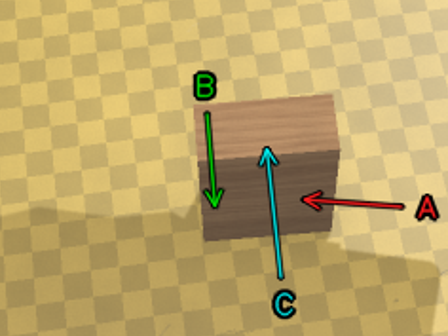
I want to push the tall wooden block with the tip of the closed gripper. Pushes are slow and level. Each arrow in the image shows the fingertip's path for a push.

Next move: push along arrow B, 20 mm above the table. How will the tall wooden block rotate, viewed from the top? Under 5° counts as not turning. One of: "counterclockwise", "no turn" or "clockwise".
counterclockwise
